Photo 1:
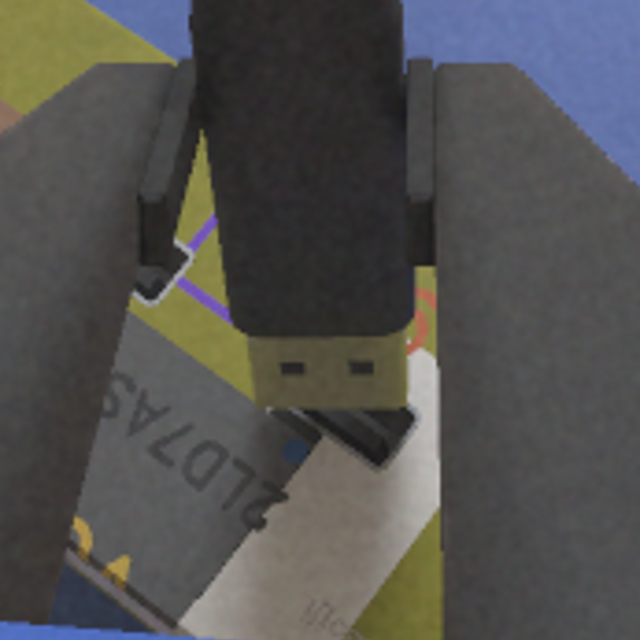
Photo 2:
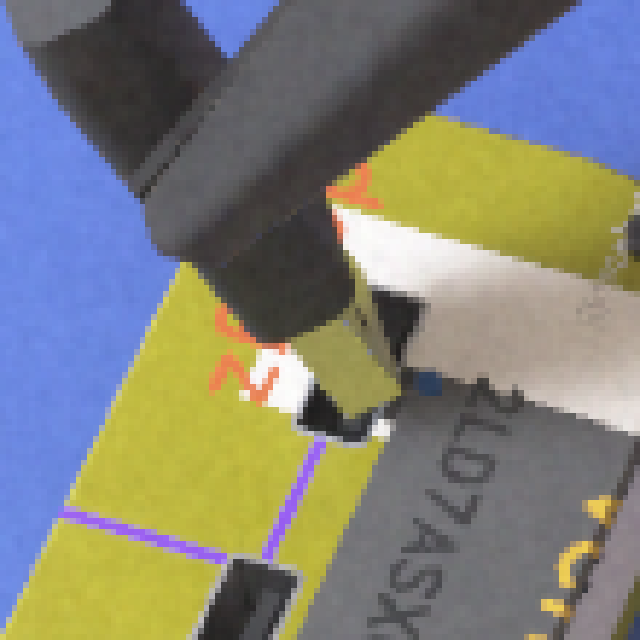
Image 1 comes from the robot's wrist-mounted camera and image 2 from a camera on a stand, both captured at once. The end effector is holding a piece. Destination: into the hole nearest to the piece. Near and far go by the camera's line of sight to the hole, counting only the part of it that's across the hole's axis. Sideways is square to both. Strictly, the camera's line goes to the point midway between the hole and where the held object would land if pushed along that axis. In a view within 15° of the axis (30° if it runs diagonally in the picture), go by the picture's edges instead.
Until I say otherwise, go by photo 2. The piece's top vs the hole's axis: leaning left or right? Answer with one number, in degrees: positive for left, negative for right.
15

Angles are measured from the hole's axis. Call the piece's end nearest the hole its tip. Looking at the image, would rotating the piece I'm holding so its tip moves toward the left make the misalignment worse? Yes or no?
No

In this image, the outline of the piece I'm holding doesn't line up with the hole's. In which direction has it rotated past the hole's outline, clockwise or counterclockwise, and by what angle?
Counterclockwise, 38°.

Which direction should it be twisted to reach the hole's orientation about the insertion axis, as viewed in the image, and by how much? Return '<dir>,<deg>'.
clockwise,38
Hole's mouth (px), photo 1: (337, 398)
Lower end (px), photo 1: (332, 386)
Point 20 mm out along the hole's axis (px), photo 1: (299, 308)
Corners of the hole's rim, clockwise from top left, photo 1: (296, 330), (418, 416), (380, 468), (257, 379)
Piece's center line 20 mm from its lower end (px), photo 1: (317, 229)
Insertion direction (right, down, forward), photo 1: [0.11, 0.53, 0.84]
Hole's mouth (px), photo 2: (360, 364)
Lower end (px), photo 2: (355, 343)
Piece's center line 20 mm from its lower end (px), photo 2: (240, 200)
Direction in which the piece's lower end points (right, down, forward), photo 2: [0.23, 0.43, 0.87]
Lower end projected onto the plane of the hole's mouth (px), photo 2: (360, 364)
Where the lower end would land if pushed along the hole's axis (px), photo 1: (337, 398)
